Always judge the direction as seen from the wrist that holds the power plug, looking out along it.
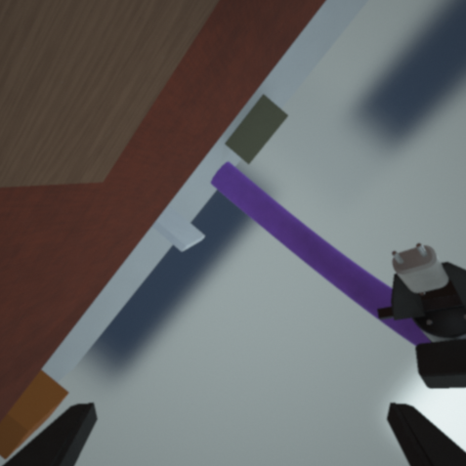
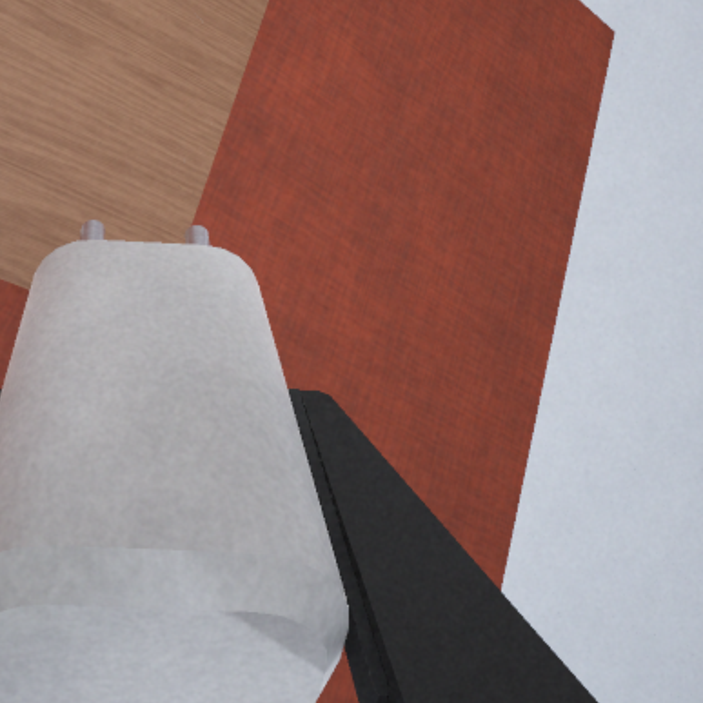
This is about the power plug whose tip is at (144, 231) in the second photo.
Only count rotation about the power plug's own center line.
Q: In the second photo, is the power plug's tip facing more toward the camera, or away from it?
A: Away

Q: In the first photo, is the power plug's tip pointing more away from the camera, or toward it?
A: Toward

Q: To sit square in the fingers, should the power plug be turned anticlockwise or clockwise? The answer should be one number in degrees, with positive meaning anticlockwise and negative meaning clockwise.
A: 3
